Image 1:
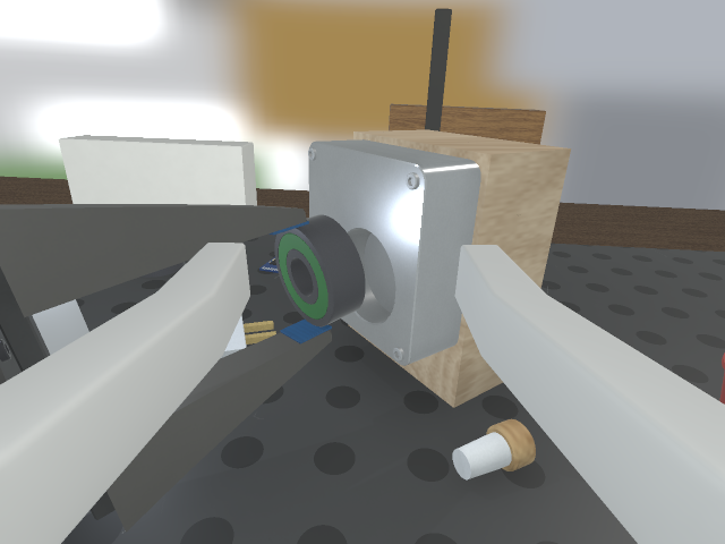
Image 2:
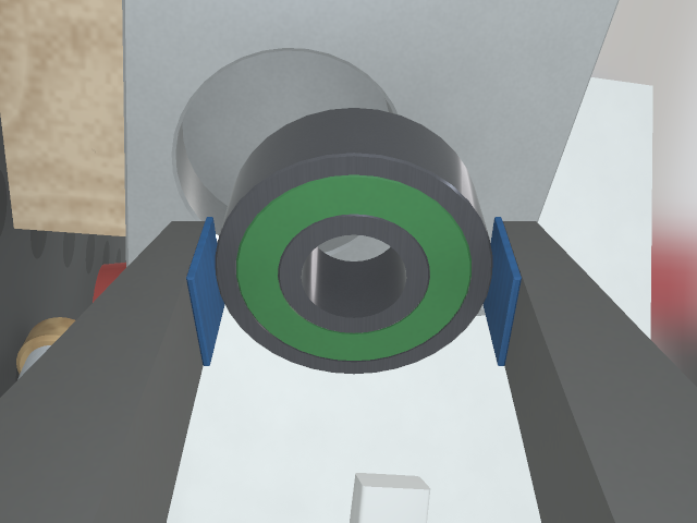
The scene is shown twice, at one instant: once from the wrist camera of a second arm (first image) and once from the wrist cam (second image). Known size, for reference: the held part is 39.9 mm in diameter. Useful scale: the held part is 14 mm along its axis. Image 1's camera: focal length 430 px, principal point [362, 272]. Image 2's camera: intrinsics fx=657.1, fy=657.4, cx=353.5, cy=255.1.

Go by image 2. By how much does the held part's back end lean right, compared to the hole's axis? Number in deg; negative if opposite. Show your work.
Leading end at [353, 223]
10 mm back along its center line: [353, 260]
If it were straight, that would be at [362, 257]
The difference has a component of 9.2 px left
At about 6.7 px/mm, that's 9.2 / 6.7 = 1.4 mm
Its back end leans asin(1.4 / 10) = 8° that way, so its leading end points right
Answer: -8

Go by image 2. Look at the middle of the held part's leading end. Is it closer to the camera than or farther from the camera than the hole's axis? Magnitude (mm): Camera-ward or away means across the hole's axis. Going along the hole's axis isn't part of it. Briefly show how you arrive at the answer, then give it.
Image 2: leading end at [353, 223], hole at [292, 165]
Image 1: leading end at [332, 264], hole at [364, 276]
Let g be the gap along the axis, d the offset away from image 2's camera, and s the offset to the right in image 2
s ≈ 8.4 mm
In image 2 it looks 10.4 mm out along the axis: 0.43 g + 0.9 d - 0.07 s = 10.4
In image 1 it looks 10.7 mm out along the axis: 0.84 g - 0.53 d - 0.1 s = 10.7
Solving: g = 16.5 mm, d = 4.3 mm
Answer: Farther, 4.3 mm

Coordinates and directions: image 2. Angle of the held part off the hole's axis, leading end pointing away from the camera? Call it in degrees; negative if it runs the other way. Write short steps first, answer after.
If it were straight, the held part would be seen about 32° from end-on
It's seen about 33° from end-on
Its back end leans 33 - 32 = 1° farther from the camera, so its leading end points closer to the camera
Answer: -1
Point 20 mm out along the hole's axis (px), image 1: [322, 287]
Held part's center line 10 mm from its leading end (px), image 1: [311, 273]
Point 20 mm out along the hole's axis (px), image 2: [299, 222]
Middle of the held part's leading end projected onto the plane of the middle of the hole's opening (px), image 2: [342, 178]
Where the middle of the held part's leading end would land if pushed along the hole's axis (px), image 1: [367, 257]

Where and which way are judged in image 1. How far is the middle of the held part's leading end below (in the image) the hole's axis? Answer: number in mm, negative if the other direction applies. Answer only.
-7.6

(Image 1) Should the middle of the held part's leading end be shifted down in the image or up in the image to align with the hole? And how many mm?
Down, 7.6 mm
